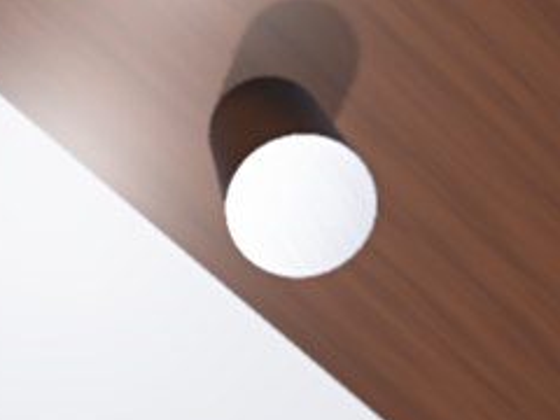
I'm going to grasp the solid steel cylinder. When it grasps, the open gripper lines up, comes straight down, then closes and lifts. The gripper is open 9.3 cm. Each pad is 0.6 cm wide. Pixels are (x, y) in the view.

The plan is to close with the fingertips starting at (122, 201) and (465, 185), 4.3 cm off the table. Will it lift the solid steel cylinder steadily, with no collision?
Yes
